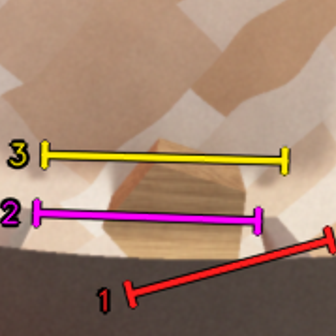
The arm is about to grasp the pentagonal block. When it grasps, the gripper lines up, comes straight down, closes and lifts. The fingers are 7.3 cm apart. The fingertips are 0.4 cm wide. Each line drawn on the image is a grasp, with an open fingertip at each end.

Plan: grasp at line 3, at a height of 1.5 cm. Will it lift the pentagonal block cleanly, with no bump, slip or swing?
No
